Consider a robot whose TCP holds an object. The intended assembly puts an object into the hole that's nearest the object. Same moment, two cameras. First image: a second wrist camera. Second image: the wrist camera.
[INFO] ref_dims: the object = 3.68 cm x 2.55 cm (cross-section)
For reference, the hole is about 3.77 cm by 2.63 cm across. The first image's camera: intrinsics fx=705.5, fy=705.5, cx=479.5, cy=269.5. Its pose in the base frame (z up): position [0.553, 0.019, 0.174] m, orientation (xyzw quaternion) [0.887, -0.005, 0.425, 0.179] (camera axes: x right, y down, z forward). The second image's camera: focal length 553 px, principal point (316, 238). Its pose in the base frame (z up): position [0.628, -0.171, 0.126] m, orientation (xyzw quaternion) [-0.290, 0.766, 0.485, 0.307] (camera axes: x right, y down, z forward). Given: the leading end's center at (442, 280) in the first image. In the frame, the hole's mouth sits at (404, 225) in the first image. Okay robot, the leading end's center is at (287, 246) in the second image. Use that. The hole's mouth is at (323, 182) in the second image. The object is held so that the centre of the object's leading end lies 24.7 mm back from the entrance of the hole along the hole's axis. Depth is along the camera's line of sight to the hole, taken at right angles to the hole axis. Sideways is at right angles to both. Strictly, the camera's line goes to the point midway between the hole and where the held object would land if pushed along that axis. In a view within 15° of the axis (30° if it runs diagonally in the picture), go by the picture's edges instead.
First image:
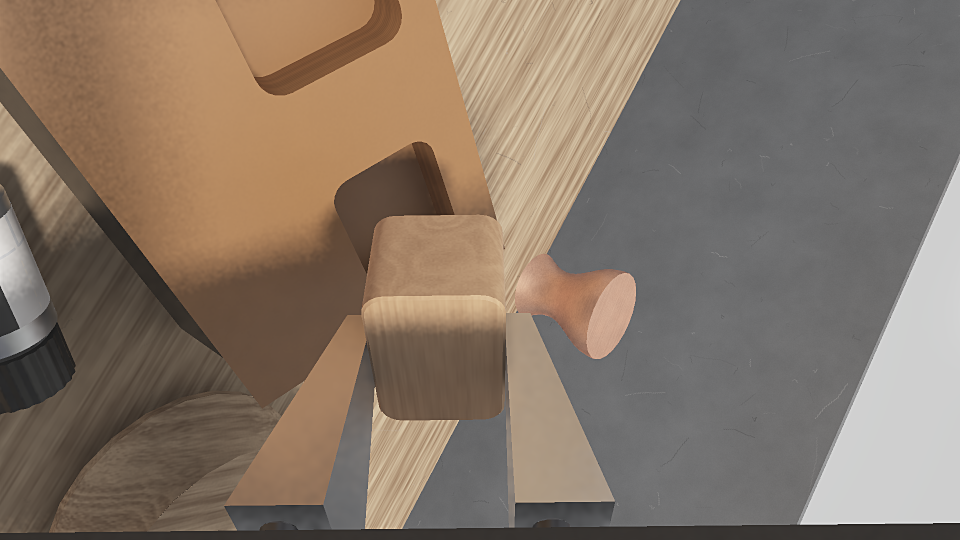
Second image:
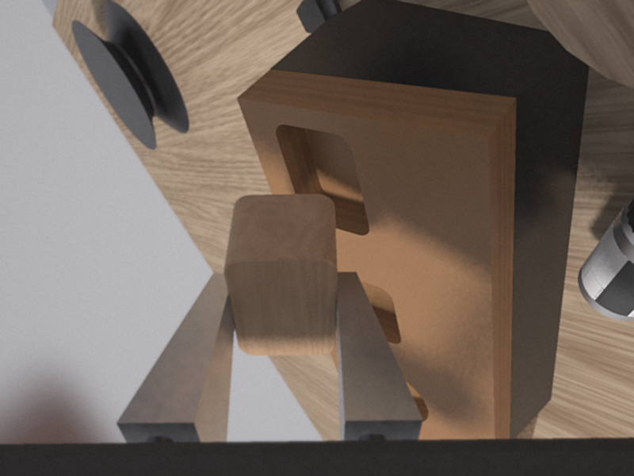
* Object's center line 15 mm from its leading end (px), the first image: (439, 334)
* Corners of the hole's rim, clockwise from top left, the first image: (327, 191), (427, 133), (467, 252), (382, 307)
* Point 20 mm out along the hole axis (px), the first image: (447, 265)
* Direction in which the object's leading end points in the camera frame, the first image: [0.00, -0.69, 0.72]
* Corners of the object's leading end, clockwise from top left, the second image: (234, 195), (332, 193), (332, 289), (248, 290)
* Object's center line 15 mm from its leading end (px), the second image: (285, 288)
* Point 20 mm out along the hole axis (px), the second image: (284, 226)
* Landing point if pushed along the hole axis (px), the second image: (335, 189)
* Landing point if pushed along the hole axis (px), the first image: (387, 229)

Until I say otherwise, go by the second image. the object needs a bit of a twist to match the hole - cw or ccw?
ccw

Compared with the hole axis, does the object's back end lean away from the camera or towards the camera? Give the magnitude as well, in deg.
24.2° towards

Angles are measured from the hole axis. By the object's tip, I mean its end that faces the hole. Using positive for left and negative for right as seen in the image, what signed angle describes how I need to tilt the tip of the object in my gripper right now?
-25.2°

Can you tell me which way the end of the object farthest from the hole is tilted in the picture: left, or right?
Right

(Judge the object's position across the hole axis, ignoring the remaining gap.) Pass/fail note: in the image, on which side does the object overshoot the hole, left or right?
Right

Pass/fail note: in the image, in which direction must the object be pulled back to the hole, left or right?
Left
